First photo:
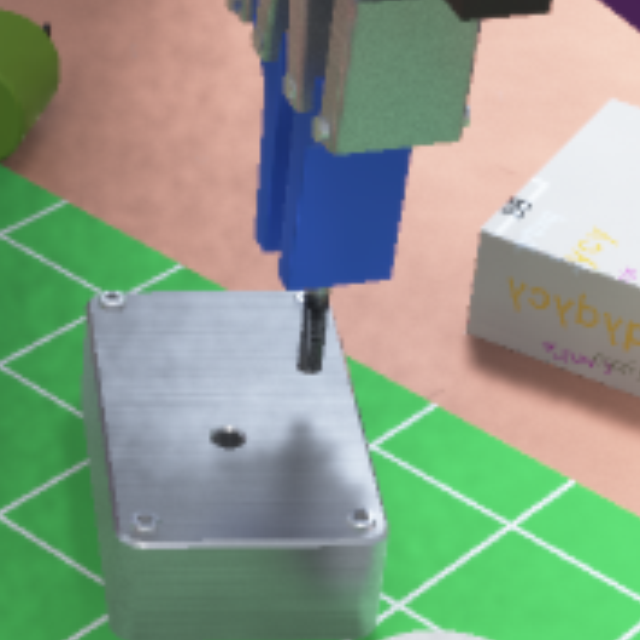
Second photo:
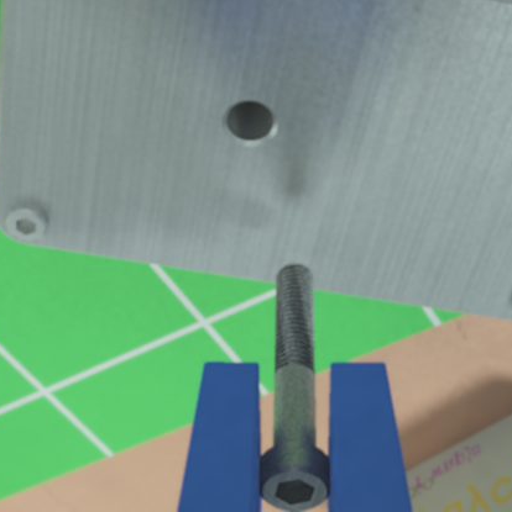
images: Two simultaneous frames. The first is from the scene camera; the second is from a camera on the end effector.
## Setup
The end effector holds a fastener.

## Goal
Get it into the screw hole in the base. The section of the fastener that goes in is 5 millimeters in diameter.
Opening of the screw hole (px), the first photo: (227, 437)
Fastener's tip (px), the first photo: (309, 368)
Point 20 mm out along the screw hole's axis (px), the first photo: (235, 351)
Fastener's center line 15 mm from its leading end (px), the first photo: (316, 303)
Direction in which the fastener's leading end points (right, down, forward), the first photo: [-0.08, 0.80, 0.60]
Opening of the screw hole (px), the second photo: (249, 123)
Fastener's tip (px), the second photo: (294, 276)
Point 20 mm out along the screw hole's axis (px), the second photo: (243, 218)
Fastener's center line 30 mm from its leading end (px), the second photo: (294, 460)
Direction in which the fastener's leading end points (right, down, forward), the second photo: [0.01, -0.57, 0.82]
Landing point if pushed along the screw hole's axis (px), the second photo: (294, 230)
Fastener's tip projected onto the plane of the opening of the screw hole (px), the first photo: (304, 408)
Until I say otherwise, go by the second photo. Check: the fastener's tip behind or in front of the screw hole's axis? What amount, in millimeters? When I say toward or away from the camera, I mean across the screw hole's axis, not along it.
Behind, 18 mm
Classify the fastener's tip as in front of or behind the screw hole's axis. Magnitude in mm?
Behind, 18 mm
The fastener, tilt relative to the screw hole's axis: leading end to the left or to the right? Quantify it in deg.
0.0 degrees
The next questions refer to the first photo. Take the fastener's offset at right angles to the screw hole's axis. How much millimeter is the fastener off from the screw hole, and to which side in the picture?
14 mm to the right
